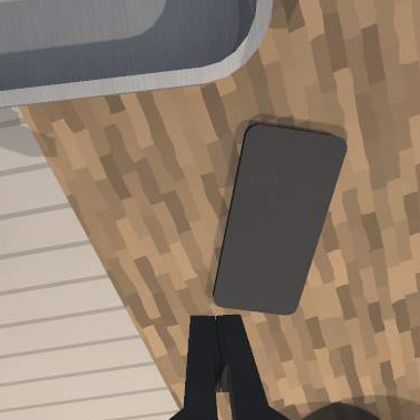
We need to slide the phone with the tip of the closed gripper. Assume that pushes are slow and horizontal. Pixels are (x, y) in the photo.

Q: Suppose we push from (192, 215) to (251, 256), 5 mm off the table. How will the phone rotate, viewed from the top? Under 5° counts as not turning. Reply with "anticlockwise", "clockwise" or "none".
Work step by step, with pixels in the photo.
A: In the photo, it goes mostly right.
The center of mass is at (272, 228).
The push's line passes below the center of mass.
Pushing right, below the center of mass, turns it counterclockwise.
Answer: anticlockwise
